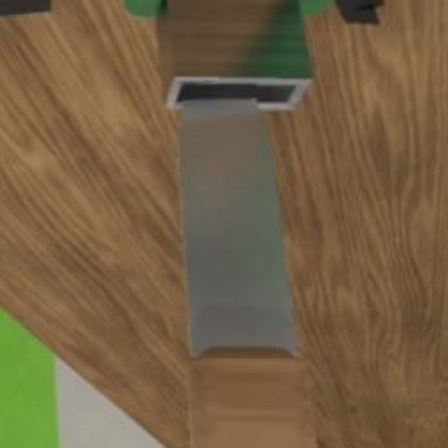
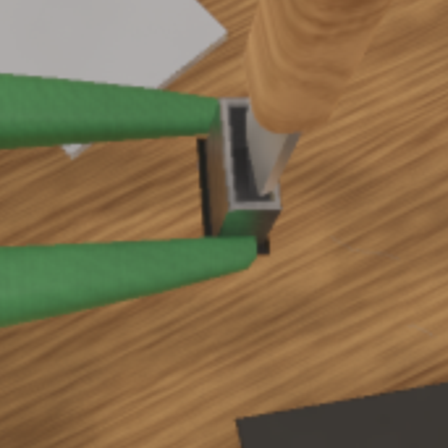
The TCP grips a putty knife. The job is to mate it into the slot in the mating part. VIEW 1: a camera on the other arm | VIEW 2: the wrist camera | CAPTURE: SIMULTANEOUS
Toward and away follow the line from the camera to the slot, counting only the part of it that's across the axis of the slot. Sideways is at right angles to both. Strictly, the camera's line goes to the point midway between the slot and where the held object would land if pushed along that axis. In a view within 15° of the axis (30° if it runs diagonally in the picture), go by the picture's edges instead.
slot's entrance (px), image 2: (250, 151)
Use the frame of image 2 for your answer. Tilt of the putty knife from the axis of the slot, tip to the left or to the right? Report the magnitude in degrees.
0 degrees
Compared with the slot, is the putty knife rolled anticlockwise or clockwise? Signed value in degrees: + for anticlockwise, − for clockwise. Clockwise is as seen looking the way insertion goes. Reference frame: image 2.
7
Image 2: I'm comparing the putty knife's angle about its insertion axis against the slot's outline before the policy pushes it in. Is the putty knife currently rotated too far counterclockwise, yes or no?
Yes.
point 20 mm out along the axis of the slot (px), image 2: (267, 110)
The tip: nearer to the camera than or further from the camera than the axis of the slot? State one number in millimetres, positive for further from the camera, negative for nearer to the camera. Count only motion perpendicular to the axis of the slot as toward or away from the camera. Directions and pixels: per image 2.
-2.3
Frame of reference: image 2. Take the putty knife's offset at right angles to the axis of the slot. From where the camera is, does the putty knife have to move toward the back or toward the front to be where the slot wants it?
back
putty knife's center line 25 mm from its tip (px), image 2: (273, 119)
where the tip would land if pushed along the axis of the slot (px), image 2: (254, 166)
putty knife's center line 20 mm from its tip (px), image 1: (230, 220)
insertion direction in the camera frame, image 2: [0.05, 0.35, 0.94]
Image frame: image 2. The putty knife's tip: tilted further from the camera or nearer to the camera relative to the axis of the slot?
further
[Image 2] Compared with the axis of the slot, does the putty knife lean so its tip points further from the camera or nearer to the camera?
further
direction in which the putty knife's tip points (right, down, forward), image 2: [0.08, 0.31, 0.95]
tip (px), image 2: (254, 164)
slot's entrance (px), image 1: (236, 95)
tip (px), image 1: (218, 101)
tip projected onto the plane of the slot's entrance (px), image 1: (218, 97)
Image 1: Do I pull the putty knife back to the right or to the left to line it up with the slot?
right
